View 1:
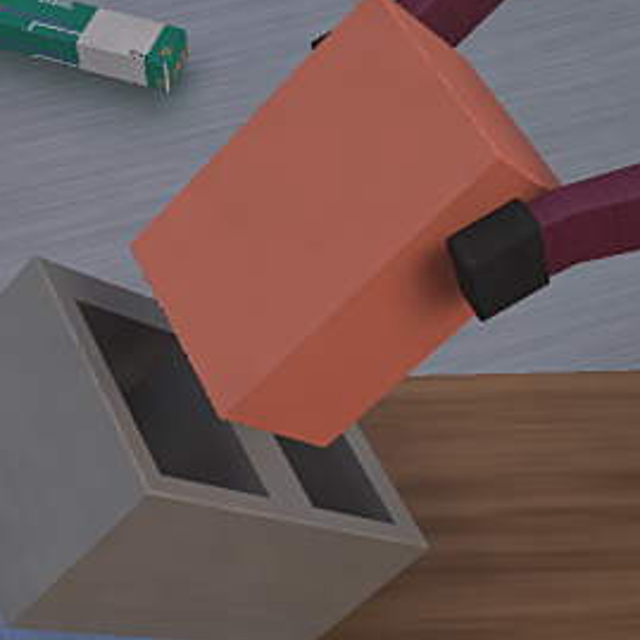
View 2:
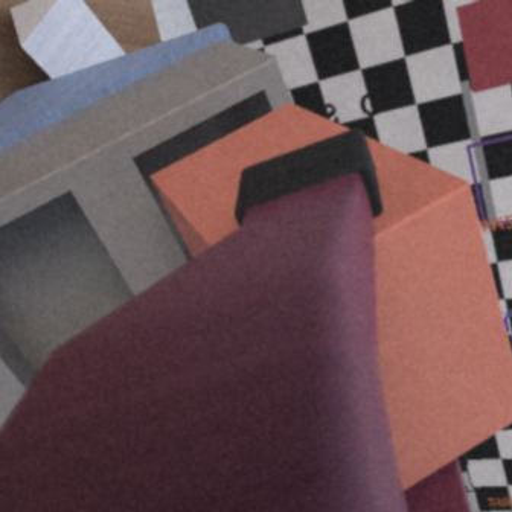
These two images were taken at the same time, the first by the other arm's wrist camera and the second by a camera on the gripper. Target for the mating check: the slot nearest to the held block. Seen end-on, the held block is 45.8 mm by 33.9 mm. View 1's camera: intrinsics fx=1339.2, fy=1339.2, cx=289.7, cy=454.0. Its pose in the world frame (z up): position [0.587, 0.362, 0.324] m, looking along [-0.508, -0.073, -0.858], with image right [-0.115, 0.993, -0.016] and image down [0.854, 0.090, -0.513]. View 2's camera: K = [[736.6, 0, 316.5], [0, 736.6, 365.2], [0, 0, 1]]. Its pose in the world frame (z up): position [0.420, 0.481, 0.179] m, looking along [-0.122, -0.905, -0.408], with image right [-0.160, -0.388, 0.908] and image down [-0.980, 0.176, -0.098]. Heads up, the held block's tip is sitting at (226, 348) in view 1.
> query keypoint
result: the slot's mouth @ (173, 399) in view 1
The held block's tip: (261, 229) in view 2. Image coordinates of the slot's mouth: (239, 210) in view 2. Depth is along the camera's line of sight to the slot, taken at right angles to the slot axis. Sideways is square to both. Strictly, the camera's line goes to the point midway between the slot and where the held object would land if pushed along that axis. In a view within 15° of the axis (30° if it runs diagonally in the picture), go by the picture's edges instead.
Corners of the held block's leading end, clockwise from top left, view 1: (130, 249), (232, 290), (321, 446), (219, 418)
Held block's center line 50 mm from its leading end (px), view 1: (403, 178)
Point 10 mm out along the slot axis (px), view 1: (205, 368)
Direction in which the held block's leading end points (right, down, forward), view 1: [-0.69, 0.61, 0.39]
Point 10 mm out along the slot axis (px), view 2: (252, 222)
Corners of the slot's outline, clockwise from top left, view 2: (131, 158), (264, 88), (330, 254), (218, 317)
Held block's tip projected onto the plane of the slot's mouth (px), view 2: (239, 209)
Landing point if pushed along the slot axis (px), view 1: (173, 400)
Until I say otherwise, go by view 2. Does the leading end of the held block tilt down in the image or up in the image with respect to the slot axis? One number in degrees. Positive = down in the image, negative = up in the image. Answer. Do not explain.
0
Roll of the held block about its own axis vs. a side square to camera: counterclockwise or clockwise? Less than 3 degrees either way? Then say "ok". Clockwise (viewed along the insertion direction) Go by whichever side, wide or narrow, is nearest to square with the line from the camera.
Clockwise
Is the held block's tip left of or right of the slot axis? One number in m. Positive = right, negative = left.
0.000
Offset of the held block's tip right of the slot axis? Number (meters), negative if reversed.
0.000
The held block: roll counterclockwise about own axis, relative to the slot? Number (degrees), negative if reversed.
0
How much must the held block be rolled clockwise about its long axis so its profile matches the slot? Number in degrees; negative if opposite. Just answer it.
0
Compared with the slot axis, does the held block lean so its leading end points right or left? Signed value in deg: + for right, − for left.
0
